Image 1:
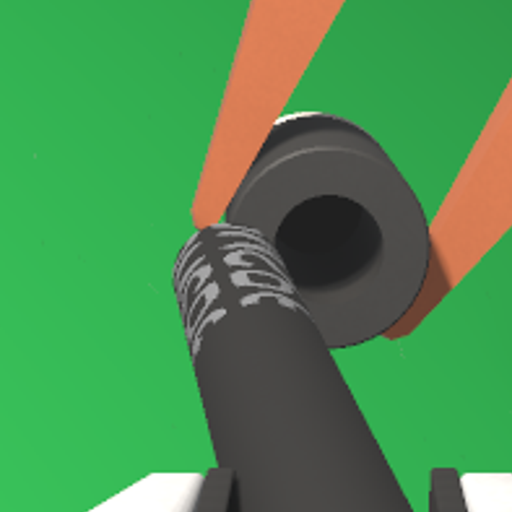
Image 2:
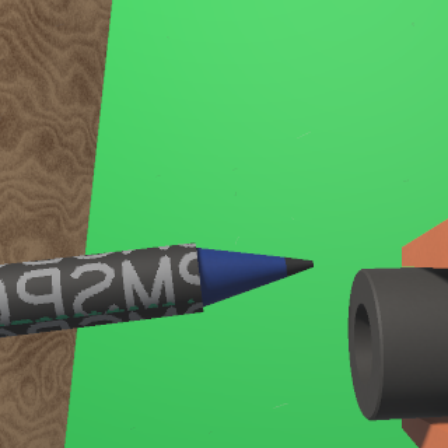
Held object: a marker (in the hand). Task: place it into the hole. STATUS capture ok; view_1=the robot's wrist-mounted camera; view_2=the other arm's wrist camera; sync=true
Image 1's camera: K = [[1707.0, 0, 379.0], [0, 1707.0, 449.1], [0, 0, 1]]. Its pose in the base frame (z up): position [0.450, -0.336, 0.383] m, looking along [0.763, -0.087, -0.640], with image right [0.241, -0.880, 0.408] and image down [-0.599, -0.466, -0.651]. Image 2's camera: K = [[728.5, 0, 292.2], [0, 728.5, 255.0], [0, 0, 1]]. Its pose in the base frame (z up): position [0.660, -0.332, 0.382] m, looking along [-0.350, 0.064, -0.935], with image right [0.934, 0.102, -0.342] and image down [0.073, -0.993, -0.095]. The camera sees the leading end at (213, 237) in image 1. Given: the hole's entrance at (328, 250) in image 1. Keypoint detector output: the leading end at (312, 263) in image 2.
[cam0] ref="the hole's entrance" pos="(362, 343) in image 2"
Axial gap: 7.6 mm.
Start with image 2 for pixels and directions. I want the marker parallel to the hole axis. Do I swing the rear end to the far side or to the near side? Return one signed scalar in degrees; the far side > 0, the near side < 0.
0
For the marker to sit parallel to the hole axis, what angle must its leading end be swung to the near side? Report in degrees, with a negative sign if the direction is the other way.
0
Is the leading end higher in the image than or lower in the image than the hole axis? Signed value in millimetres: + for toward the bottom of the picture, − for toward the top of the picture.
-14
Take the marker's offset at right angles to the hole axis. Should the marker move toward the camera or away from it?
toward
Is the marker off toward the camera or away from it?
away
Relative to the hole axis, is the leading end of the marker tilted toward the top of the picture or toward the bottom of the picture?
Up
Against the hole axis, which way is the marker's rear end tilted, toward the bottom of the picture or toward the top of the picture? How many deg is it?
Down, 5°
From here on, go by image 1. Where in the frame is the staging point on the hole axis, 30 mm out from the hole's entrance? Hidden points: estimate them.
(345, 300)
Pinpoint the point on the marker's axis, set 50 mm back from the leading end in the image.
(256, 352)
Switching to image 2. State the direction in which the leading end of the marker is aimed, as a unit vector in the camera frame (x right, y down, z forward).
[0.98, -0.12, 0.13]
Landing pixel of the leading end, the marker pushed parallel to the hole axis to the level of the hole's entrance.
(354, 262)
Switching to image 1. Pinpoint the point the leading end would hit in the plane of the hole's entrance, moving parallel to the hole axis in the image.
(213, 227)
